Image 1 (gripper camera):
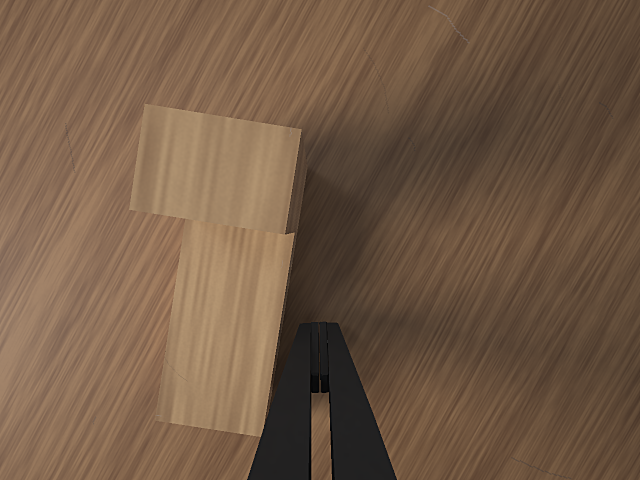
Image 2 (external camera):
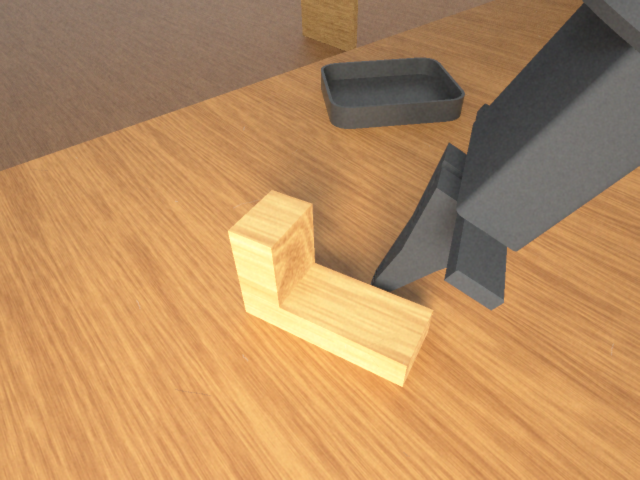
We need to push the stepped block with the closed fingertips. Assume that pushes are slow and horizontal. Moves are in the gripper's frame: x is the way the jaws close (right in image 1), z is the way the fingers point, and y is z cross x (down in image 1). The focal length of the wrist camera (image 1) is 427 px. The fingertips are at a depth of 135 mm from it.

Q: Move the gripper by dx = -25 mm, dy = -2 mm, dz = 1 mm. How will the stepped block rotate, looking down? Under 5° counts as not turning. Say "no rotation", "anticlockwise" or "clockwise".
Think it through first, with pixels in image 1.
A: The push goes from (319, 330) to (238, 324).
In image 1, it goes mostly left.
The center of mass is at (234, 252). Projected to the push's height, it's at (242, 250).
The push's line passes below the center of mass.
Pushing left, below the center of mass, turns it clockwise.
Answer: clockwise
